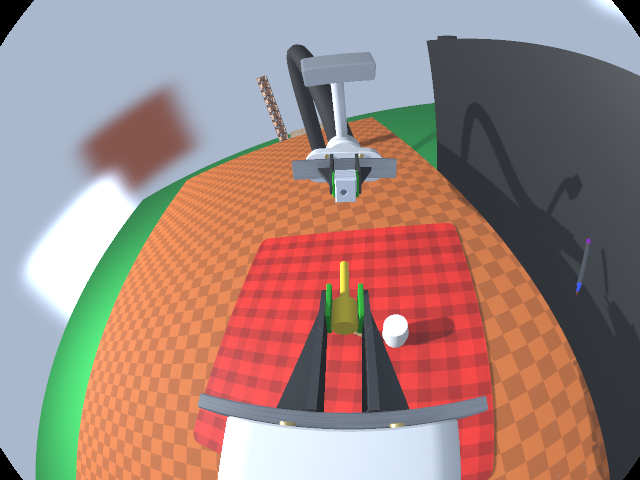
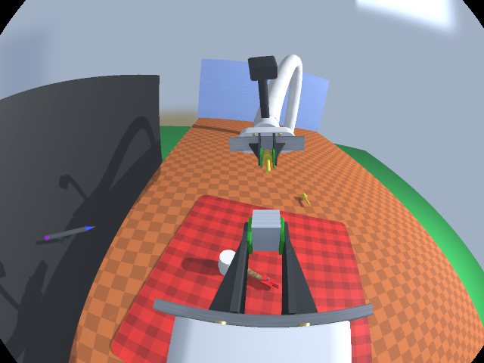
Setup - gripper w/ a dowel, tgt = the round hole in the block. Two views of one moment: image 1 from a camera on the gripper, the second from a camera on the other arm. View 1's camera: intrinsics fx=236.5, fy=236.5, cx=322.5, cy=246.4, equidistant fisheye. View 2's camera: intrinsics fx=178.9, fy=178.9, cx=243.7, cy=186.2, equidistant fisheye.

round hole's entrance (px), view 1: (343,192)
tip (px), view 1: (344,264)
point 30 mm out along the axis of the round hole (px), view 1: (344,216)
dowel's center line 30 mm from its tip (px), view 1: (344,310)
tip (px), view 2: (268,172)
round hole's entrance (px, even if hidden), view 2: (268,222)
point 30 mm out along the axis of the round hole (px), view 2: (268,195)
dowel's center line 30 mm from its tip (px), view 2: (267,157)
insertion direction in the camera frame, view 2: [-0.10, 0.54, -0.83]
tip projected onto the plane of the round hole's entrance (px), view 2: (269,223)
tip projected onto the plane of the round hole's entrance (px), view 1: (343,194)

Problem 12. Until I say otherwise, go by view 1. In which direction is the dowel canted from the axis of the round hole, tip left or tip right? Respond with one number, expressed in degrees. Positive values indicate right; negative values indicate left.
0

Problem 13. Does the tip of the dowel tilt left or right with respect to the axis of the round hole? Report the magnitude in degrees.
0°

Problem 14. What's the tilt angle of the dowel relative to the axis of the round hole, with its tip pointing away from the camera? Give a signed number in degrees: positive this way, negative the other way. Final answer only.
5

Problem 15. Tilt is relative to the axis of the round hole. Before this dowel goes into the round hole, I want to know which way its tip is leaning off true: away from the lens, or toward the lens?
Away from the lens

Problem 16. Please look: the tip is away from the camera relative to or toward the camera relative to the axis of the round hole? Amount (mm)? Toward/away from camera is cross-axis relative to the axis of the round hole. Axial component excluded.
away, 1.6 mm

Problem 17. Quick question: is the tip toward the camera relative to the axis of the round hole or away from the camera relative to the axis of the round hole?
away

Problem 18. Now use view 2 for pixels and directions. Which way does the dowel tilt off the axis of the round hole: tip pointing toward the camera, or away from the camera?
away
